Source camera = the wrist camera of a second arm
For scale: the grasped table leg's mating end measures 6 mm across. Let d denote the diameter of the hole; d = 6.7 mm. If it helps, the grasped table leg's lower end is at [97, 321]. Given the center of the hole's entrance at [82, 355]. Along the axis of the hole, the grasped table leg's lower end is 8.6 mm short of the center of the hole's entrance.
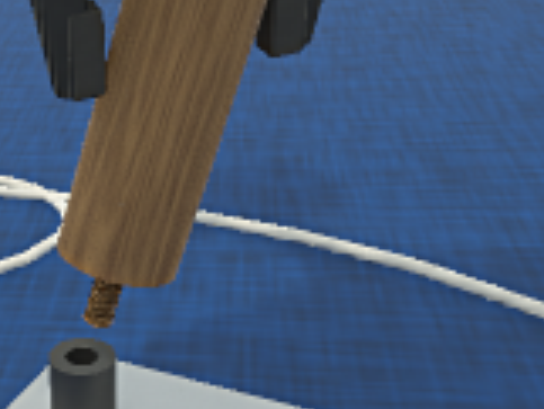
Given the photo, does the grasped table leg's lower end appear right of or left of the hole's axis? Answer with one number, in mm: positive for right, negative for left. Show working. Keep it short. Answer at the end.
Bottom at [97, 321], hole at [82, 355]
Gap along the axis ≈ 8.6 mm
Pushed straight in, it lands at [97, 356]
Its miss has a component of 15.6 px right
Scale that way ≈ 4.9 px/mm
Offset = 15.6 / 4.9 = 3.2 mm
Final answer: 3.2
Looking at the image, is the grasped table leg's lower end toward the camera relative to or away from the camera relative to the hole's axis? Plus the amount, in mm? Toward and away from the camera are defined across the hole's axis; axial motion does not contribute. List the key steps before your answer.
Bottom at [97, 321], hole at [82, 355]
Gap along the axis ≈ 8.6 mm
Pushed straight in, it lands at [97, 356]
Its miss has a component of 1.4 px toward the camera
Scale that way ≈ 2.68 px/mm
Offset = 1.4 / 2.68 = 0.5 mm
Final answer: toward, 0.5 mm
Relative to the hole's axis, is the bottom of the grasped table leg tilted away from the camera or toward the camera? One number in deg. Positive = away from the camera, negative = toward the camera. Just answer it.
-4
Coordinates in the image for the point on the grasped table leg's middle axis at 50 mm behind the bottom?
[171, 71]
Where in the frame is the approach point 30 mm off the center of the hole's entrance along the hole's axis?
[78, 223]
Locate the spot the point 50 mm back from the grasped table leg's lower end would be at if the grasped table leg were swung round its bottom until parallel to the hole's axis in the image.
[93, 71]
